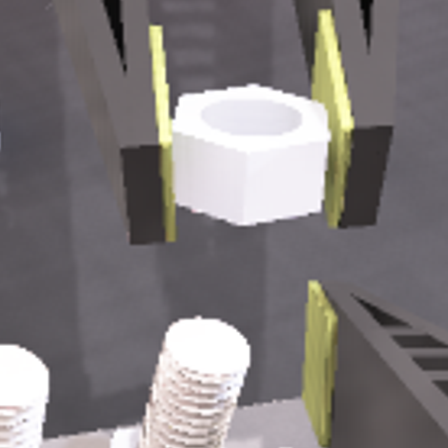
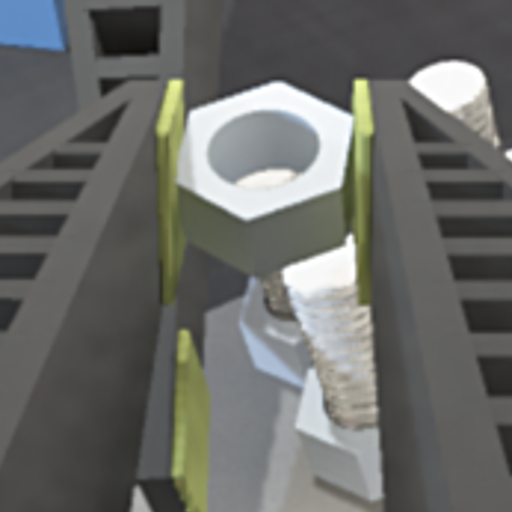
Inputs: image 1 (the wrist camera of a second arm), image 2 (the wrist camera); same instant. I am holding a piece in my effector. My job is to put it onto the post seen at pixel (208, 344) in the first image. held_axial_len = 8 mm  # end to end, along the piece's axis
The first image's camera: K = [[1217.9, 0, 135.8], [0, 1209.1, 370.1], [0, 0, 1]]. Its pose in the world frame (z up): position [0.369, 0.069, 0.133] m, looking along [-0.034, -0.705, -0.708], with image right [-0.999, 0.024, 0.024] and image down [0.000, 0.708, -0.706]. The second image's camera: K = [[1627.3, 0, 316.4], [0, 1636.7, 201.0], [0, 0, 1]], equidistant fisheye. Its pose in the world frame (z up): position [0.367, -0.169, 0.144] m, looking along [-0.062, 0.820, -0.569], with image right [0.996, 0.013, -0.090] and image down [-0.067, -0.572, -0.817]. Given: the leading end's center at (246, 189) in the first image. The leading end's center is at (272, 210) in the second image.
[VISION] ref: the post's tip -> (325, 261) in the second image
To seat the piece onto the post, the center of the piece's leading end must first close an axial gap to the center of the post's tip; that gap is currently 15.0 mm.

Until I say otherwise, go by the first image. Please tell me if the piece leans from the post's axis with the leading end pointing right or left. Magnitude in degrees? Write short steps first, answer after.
Leading end at (246, 189)
10 mm back along its center line: (252, 103)
If it were straight, that would be at (268, 110)
The difference has a component of 17.4 px left
At about 9.59 px/mm, that's 17.4 / 9.59 = 1.8 mm
Its rear end leans asin(1.8 / 10) = 10° that way, so its leading end points right
Answer: 10° right
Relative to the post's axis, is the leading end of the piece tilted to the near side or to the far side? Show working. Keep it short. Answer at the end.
If it were straight, the piece would be seen about 59° from end-on
It's seen about 65° from end-on
Its rear end leans 65 - 59 = 6° to the far side, so its leading end points to the near side
Answer: Near side
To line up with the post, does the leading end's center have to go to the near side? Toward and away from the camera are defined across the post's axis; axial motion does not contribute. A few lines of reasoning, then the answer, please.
The first image: leading end at (246, 189), post at (208, 344)
The second image: leading end at (272, 210), post at (325, 261)
Let g be the gap along the axis, d the offset away from the first image's camera, and s the offset to the right in the first image
s ≈ -0.6 mm
In the first image it looks 17.5 mm out along the axis: 0.78 g + 0.63 d = 17.5
In the second image it looks 6.3 mm out along the axis: 0.78 g - 0.57 d + 0.27 s = 6.3
Solving: g = 15.0 mm, d = 9.2 mm
Answer: Yes
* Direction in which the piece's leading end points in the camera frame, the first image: [-0.01, 0.83, 0.56]
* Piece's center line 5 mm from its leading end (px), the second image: (267, 174)
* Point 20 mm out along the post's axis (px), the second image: (278, 113)
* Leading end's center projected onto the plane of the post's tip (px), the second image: (309, 320)
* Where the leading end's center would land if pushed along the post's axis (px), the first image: (216, 295)
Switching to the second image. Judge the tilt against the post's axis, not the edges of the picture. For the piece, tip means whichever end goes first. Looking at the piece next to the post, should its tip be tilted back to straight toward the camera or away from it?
Its tip should be tilted back toward the camera.
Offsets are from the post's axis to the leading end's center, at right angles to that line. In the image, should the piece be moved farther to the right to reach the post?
Yes
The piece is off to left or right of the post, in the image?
Left
